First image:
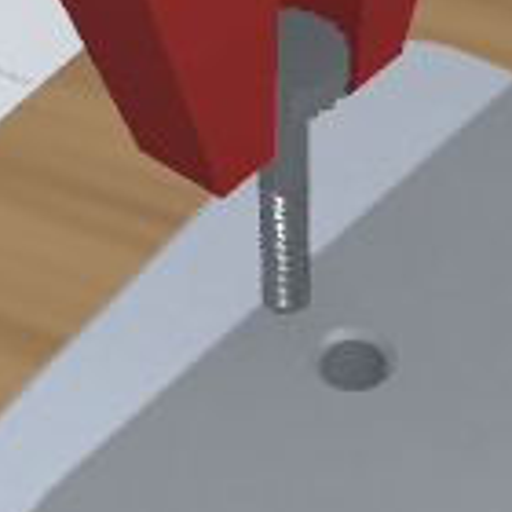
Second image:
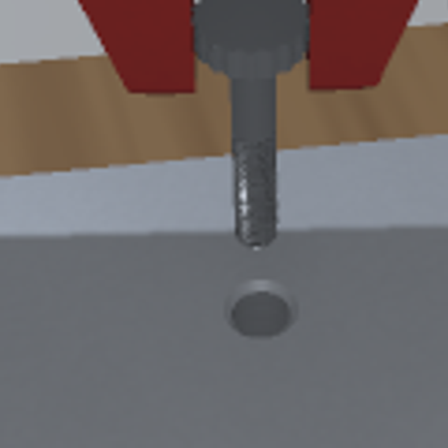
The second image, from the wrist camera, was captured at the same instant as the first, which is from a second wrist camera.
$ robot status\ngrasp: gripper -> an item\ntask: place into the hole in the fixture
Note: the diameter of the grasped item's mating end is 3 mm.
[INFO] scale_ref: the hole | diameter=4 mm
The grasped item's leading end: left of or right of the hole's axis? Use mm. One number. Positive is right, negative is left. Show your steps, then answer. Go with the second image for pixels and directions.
Tip at (256, 233), hole at (261, 308)
Gap along the axis ≈ 2.0 mm
Pushed straight in, it lands at (256, 252)
Its miss has a component of 3.0 px left
Scale that way ≈ 14.37 px/mm
Offset = 3.0 / 14.37 = 0.2 mm
Final answer: -0.2
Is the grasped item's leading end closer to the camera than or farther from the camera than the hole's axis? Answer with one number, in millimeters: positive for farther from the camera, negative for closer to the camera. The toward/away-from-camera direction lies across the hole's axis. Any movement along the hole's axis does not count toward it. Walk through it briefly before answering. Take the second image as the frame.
The second image: tip at (256, 233), hole at (261, 308)
The first image: tip at (286, 298), hole at (353, 358)
Let g be the gap along the axis, d the offset away from the second image's camera, and s the offset to the right in the second image
s ≈ -0.2 mm
In the second image it looks 5.2 mm out along the axis: 0.63 g + 0.77 d = 5.2
In the first image it looks -4.2 mm across the axis (right is positive): -0.79 d + 0.61 s = -4.2
Solving: g = 1.9 mm, d = 5.2 mm
Final answer: +5.2
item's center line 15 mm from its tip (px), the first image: (282, 115)
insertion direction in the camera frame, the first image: [0.01, 0.66, 0.75]
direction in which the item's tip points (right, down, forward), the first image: [0.01, 0.66, 0.75]
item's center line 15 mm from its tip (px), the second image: (252, 72)
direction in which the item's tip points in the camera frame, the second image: [0.01, 0.66, 0.75]
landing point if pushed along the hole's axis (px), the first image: (286, 319)
